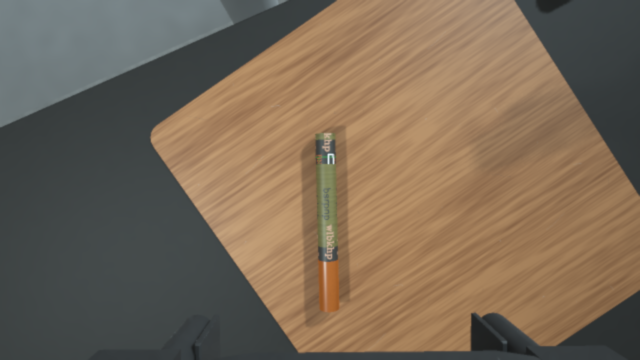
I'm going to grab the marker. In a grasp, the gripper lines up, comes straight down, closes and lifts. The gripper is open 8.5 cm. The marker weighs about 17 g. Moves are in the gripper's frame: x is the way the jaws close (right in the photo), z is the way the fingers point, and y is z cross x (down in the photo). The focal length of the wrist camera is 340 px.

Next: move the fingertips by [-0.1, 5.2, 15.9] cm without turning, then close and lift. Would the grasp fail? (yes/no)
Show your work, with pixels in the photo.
Open fingertips: [274, 304] and [379, 303]
Their height above the table: 0.6 cm
Way in: clear.
The fingers overlap it by 1.1 cm from their tips.
Width at the pads: 1.5 cm
Once gripped, the pads press on it head-on.
Weight: about 17 g
Center of mass: [327, 222], 6.5 cm horizontally from the middle of where it's gripped
The pads can hold that.
Answer: no

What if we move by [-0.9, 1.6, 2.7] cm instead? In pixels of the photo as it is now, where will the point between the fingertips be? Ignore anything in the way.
[318, 347]

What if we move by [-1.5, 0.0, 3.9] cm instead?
[306, 298]

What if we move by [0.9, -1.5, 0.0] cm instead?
[372, 299]

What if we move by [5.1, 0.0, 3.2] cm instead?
[456, 304]

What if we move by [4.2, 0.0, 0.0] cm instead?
[467, 342]

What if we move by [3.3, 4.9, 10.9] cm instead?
[380, 329]

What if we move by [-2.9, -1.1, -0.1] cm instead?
[259, 314]
